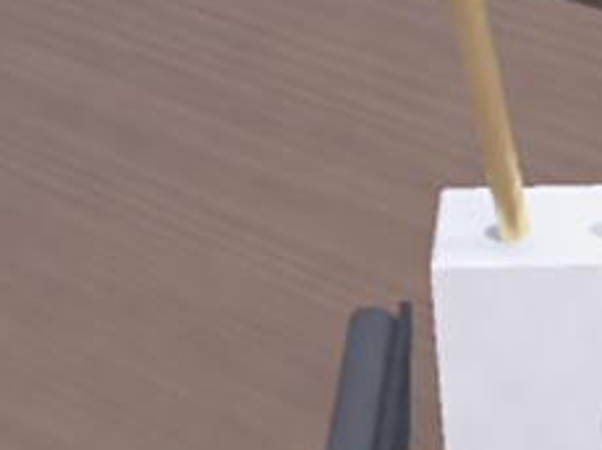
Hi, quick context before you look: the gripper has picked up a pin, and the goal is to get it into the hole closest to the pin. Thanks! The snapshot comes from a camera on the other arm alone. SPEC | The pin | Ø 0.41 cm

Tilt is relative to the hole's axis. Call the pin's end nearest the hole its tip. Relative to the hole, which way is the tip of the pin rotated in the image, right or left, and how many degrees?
Right, 7.7 degrees
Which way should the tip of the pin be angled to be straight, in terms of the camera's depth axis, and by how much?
Toward the camera, 7.5°
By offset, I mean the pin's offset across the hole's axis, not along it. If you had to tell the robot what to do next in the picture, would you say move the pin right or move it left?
I'd say move it left.
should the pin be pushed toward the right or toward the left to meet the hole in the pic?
toward the left
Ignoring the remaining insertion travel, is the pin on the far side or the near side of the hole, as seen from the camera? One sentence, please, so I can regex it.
It is on the near side.
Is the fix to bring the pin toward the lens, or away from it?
Away from the lens, 2.9 mm.
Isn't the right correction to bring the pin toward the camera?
No
